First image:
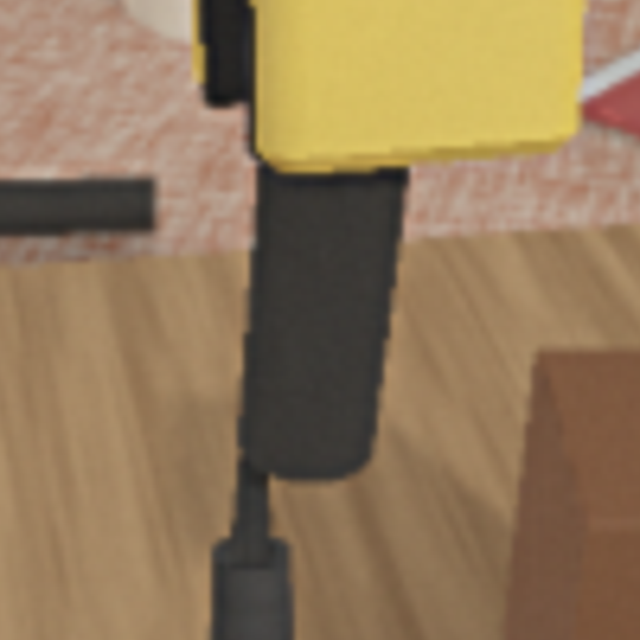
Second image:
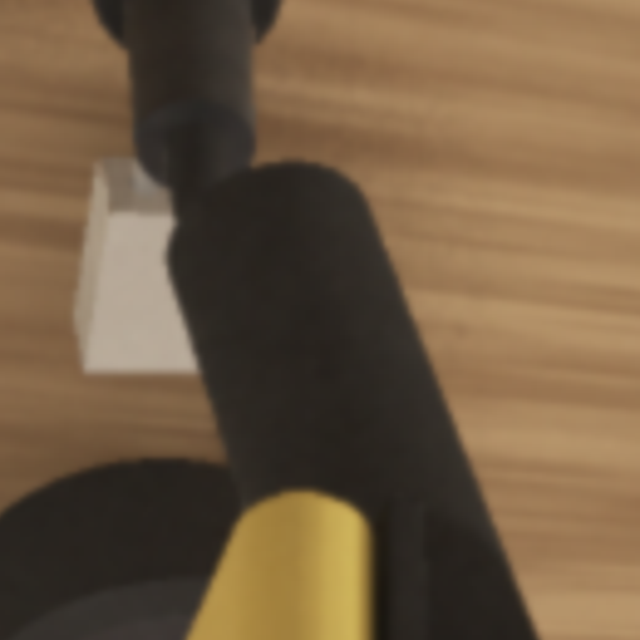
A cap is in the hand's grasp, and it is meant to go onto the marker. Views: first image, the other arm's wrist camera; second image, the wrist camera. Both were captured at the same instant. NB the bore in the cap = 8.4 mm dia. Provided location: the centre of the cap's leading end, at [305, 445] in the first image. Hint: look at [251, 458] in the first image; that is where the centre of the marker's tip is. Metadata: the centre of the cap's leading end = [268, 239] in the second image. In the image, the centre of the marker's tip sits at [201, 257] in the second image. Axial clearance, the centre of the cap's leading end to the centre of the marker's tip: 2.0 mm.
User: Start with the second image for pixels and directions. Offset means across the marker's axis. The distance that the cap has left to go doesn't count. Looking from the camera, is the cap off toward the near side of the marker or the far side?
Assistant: Near side

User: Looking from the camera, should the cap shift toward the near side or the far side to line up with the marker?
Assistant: Far side

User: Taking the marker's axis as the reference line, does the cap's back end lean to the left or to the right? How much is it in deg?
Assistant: 12 degrees right

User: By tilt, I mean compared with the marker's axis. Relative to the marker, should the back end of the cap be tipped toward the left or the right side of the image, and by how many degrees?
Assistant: Toward the left side, 12 degrees

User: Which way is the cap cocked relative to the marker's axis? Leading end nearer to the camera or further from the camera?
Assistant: Nearer
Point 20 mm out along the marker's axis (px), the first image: [252, 223]
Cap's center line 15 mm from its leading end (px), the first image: [321, 285]
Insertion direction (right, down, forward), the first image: [0.01, 0.86, 0.50]
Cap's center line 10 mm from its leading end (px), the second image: [318, 380]
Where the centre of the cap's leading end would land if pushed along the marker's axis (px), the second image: [266, 212]
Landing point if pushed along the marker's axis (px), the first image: [305, 467]
